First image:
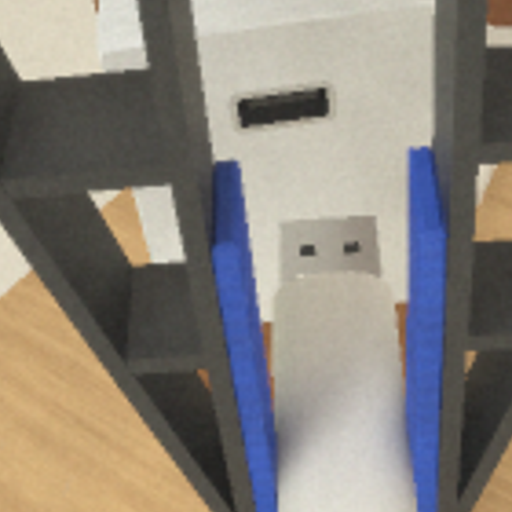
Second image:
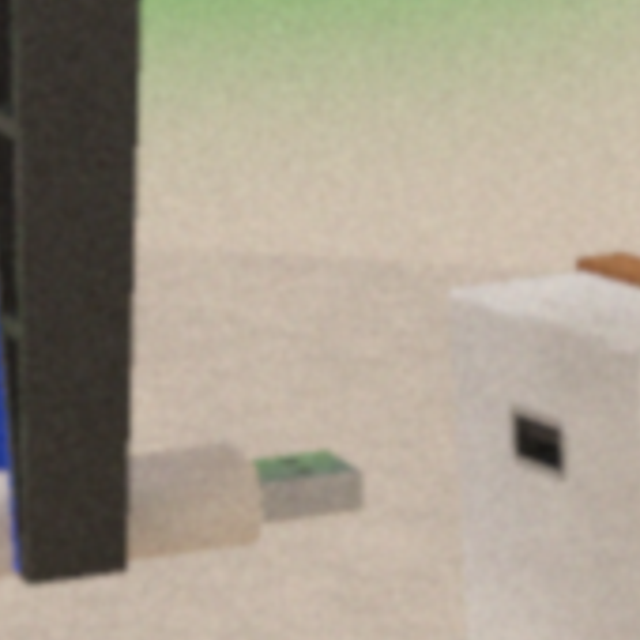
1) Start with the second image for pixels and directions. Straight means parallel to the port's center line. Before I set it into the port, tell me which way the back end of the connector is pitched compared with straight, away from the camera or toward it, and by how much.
Away from the camera by 5°

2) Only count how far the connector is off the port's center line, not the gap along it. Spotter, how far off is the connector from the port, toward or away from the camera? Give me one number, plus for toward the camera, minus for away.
+2.9 mm

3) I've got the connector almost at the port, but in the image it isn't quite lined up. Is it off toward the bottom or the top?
bottom

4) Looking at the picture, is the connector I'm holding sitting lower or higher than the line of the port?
lower
